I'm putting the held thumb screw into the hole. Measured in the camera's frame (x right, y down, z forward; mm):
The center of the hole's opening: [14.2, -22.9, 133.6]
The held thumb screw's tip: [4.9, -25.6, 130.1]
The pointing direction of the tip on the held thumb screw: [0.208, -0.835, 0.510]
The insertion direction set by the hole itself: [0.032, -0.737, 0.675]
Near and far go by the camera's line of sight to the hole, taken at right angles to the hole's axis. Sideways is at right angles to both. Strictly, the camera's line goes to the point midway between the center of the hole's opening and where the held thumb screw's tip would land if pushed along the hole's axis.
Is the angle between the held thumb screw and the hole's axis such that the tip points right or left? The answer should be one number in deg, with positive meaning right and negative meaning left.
11
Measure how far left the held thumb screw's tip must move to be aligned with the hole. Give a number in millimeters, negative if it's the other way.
-9
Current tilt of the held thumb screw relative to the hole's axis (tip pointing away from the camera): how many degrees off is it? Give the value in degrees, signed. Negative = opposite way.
-10
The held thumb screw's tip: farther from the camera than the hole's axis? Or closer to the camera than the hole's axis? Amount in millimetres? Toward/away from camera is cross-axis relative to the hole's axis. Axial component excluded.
5 mm closer
